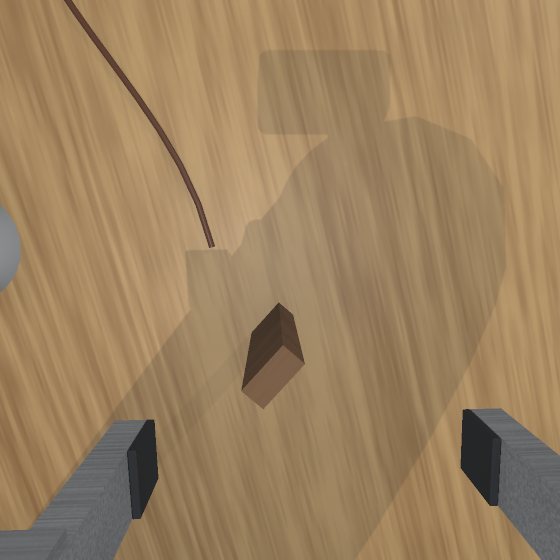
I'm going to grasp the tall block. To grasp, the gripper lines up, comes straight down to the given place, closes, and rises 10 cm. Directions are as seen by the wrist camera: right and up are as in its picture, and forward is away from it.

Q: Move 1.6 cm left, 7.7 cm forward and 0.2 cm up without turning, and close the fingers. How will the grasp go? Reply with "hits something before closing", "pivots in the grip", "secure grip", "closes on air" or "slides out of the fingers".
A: secure grip

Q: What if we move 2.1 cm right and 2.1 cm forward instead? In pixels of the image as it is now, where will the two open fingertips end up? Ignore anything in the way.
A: (235, 424) and (495, 416)
